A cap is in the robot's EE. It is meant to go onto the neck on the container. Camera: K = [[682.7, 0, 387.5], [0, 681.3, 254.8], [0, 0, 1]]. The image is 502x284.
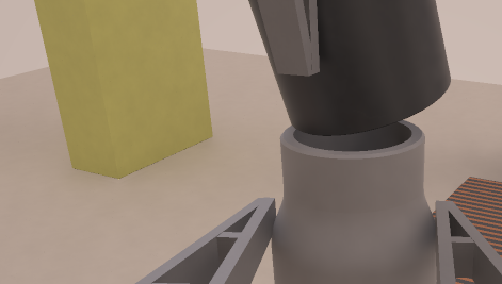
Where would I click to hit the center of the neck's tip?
(352, 132)

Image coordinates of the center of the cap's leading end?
(369, 97)

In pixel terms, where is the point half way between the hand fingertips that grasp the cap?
(352, 51)

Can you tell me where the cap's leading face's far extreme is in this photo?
(366, 71)

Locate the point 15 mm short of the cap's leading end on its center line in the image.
(351, 30)

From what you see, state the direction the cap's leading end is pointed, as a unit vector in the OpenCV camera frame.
[0.24, 0.80, 0.55]

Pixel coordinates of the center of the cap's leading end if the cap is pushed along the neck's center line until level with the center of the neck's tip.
(369, 123)

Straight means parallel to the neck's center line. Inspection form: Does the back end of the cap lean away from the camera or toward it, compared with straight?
The back end leans 7° toward the camera.

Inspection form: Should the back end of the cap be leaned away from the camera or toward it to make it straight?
The back end should be leaned 7° away from the camera.

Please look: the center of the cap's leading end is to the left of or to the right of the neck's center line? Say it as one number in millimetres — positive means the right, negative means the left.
+3.7

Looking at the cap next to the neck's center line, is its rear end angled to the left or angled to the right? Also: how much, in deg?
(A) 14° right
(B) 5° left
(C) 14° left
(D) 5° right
C

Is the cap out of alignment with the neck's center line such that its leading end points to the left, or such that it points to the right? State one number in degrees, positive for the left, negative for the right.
-14

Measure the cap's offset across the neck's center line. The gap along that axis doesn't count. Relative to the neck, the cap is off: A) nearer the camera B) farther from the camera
B

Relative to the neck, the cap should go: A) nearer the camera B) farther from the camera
A
